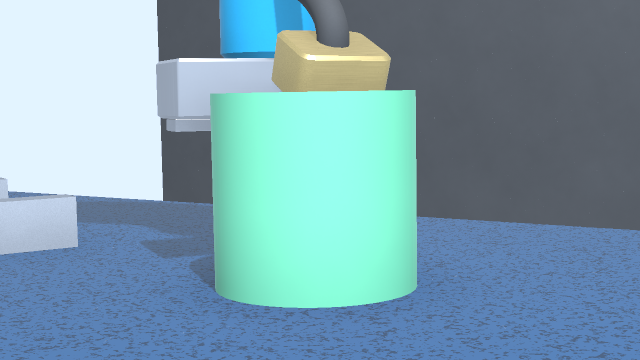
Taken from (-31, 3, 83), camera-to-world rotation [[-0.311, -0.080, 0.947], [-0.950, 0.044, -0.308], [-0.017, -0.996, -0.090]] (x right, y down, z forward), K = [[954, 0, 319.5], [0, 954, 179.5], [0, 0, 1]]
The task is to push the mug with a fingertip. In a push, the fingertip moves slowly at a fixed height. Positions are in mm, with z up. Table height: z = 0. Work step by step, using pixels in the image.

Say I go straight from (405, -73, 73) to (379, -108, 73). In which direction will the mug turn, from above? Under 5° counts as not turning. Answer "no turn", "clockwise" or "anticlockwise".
Center of mass: (320, 204)
Path: (183, 119) to (271, 119)
The line of the push goes through the center of mass.
That leaves almost no lever to turn it.
Answer: no turn
